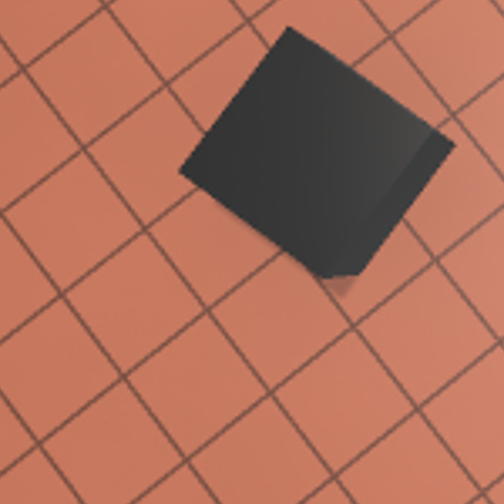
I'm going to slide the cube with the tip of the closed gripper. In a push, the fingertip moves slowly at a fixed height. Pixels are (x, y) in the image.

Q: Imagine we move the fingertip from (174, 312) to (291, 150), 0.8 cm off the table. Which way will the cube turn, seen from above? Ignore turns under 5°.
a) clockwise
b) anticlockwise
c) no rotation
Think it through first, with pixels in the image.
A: In the image, it goes mostly up.
The center of mass is at (326, 156). Projected to the push's height, it's at (337, 160).
The push's line passes left of the center of mass.
Pushing up, left of the center of mass, turns it clockwise.
Answer: a
